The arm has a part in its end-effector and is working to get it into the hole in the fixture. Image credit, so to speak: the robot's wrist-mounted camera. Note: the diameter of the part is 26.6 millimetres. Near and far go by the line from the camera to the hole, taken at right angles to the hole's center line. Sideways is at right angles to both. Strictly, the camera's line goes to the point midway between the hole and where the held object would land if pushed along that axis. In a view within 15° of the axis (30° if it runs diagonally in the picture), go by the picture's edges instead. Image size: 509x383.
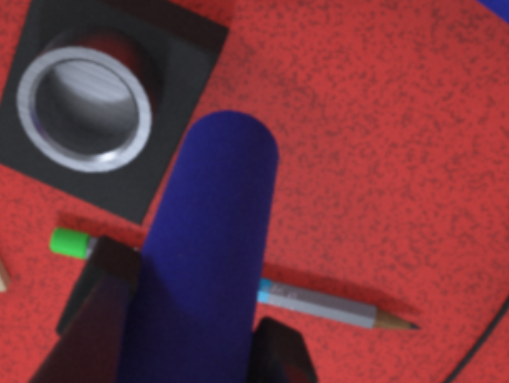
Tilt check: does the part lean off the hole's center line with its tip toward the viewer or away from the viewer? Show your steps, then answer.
Tip at (230, 154)
50 mm back along its center line: (203, 256)
If it were straight, that would be at (199, 263)
The difference has a component of 7.6 px toward the viewer
At about 3.63 px/mm, that's 7.6 / 3.63 = 2.1 mm
Its rear end leans asin(2.1 / 50) = 2° that way, so its tip points away from the viewer
Final answer: away
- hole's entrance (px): (83, 112)
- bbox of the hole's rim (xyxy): [33, 63, 134, 157]
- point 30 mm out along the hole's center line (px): (49, 165)
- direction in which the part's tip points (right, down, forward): [0.16, -0.47, 0.87]
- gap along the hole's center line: 4.5 mm
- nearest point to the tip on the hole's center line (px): (78, 119)
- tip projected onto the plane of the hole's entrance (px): (232, 147)
